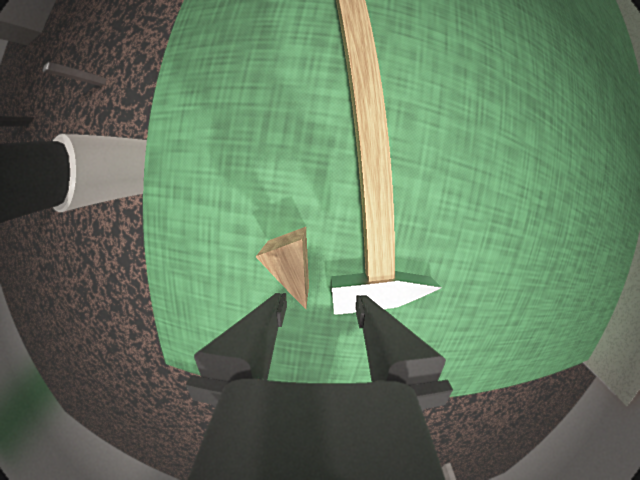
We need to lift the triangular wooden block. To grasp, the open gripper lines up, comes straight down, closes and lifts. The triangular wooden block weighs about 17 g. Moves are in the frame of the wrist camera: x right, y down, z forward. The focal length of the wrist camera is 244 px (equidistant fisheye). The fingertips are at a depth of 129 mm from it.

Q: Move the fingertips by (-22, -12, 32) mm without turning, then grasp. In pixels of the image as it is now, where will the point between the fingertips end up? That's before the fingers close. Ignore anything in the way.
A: (287, 271)

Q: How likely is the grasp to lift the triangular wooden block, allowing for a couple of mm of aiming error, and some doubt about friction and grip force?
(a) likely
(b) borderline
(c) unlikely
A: a

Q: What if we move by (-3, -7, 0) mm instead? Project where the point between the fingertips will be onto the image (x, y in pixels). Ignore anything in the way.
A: (315, 288)

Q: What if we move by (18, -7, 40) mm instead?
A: (346, 276)
